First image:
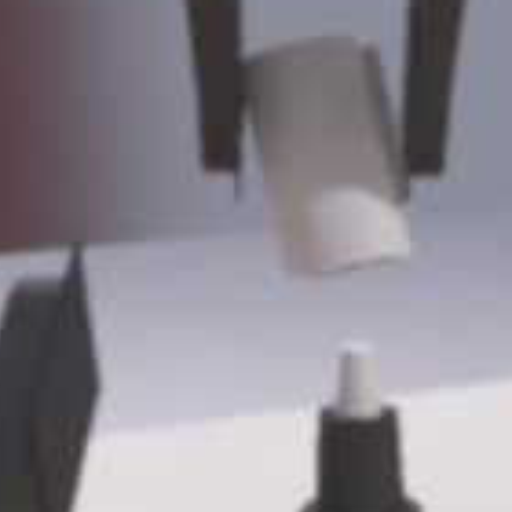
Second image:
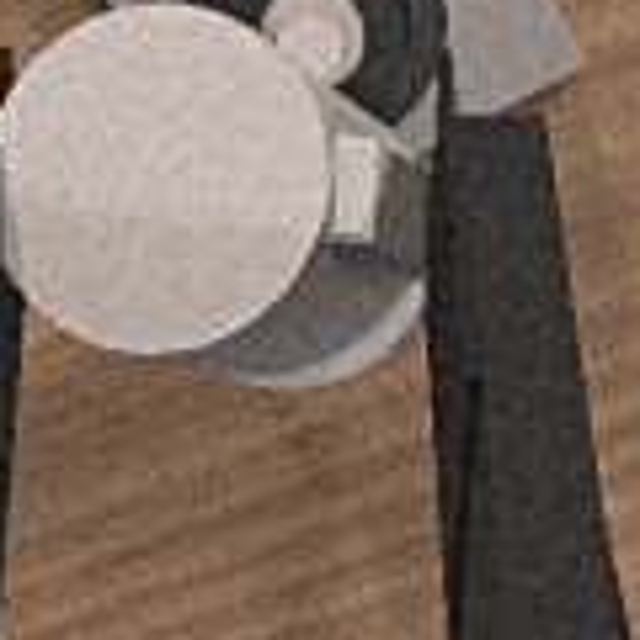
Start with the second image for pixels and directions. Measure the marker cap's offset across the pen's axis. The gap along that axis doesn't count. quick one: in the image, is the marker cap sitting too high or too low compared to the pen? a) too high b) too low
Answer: b
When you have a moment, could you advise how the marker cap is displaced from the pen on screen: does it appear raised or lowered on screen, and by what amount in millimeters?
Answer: Lowered, 11.4 mm
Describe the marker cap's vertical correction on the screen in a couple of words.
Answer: Move it up
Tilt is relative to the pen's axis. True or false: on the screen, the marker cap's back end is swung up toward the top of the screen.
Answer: True
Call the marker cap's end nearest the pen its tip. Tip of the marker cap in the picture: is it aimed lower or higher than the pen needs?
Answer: lower
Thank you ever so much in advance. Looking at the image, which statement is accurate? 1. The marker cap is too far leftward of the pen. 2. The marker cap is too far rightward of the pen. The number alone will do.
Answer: 1
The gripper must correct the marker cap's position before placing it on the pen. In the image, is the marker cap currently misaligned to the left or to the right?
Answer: To the left
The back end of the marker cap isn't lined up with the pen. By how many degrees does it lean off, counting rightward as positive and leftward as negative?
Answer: -11.5°
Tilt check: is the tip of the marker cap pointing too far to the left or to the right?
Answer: right
